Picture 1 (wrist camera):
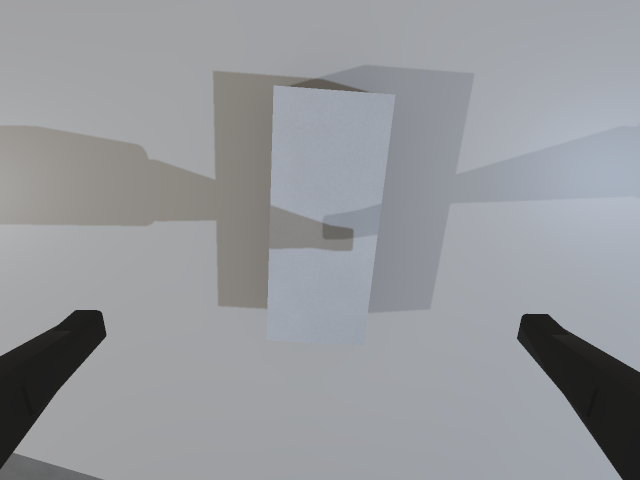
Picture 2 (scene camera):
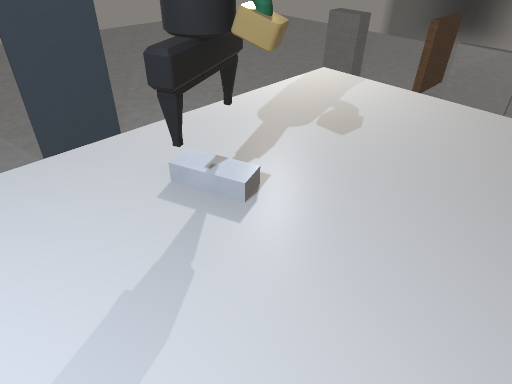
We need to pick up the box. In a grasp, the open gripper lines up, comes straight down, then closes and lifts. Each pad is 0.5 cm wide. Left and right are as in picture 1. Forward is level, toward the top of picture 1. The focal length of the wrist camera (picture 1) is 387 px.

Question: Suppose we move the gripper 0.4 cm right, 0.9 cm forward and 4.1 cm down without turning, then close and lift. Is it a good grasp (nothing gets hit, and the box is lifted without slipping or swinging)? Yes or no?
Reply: No

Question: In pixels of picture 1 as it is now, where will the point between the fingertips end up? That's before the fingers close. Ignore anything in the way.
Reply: [324, 236]

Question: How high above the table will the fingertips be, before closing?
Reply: 2.9 cm
